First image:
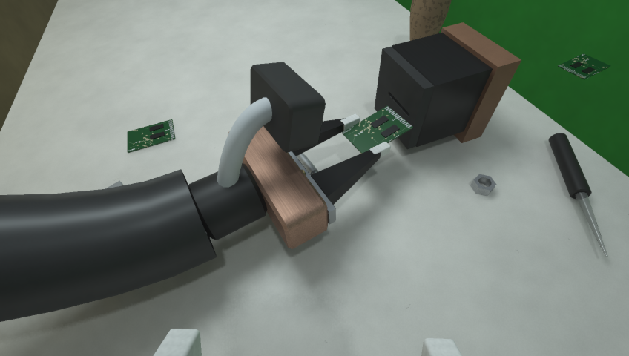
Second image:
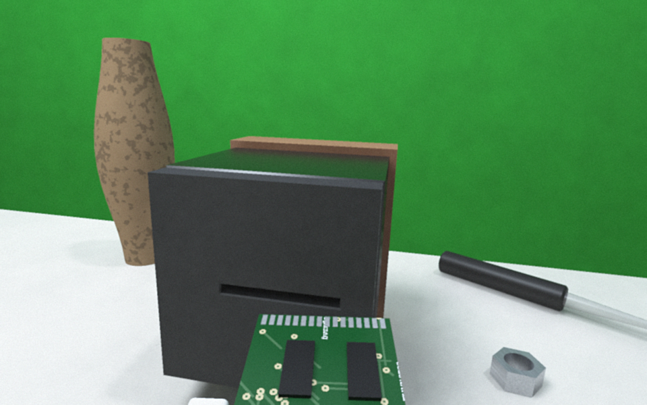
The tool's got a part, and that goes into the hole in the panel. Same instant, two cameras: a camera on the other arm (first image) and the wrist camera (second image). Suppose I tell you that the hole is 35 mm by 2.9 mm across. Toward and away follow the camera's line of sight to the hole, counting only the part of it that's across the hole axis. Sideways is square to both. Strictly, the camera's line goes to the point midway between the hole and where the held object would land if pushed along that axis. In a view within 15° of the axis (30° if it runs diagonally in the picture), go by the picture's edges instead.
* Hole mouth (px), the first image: (398, 103)
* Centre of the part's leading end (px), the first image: (399, 116)
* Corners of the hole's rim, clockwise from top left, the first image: (388, 91), (409, 114), (408, 117), (388, 94)
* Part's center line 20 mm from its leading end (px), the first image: (380, 127)
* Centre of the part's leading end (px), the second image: (324, 318)
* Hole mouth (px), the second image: (278, 296)
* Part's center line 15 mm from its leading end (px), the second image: (322, 363)
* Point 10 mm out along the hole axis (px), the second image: (266, 314)
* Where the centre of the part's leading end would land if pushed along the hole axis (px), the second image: (328, 304)
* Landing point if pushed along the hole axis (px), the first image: (406, 114)

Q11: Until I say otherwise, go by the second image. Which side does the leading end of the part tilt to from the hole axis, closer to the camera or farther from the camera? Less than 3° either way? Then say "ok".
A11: Closer

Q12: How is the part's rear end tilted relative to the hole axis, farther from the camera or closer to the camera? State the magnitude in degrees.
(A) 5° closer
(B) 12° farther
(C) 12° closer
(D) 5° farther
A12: D

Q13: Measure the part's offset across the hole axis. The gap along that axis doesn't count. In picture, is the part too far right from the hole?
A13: Yes
